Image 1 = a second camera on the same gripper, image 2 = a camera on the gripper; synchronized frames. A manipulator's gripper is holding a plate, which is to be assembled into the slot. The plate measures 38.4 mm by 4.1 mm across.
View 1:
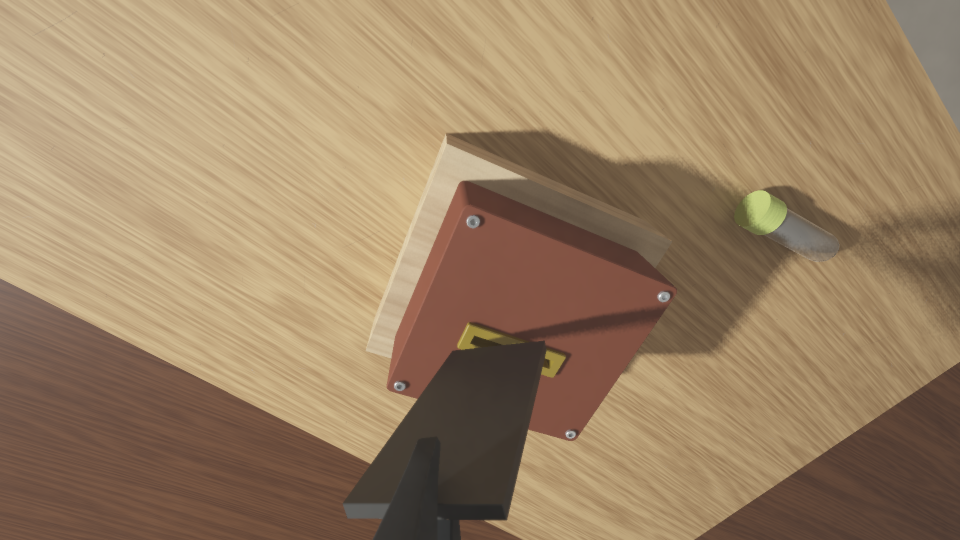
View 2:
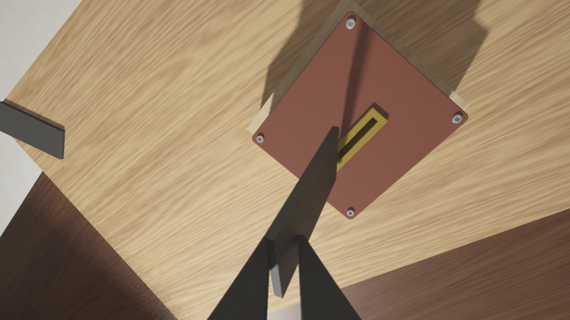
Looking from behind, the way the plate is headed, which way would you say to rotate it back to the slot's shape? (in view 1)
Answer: Clockwise.
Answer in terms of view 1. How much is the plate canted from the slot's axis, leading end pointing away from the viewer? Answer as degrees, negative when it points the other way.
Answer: 14
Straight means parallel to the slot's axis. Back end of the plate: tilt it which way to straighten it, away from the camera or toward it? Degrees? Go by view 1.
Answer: Away from the camera, 14°
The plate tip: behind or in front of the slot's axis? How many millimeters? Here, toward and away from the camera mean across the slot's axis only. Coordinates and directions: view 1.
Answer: 10.9 mm in front
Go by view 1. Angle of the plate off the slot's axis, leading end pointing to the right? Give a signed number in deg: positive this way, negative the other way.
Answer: 16
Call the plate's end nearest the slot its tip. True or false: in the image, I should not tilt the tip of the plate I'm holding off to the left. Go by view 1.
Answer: False
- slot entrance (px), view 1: (513, 352)
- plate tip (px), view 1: (498, 350)
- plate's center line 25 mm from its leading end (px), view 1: (483, 380)
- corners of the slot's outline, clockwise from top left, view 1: (474, 335), (554, 361), (549, 369), (470, 343)
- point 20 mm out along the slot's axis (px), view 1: (520, 383)
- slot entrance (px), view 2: (352, 142)
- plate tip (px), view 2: (334, 154)
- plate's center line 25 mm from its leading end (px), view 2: (322, 178)
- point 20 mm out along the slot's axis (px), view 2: (355, 151)
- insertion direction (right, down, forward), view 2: [0.19, -0.34, 0.92]
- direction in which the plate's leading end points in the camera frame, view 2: [0.42, -0.55, 0.73]
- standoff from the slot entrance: 10.8 mm
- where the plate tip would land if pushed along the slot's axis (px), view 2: (334, 149)
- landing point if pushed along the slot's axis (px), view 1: (495, 335)
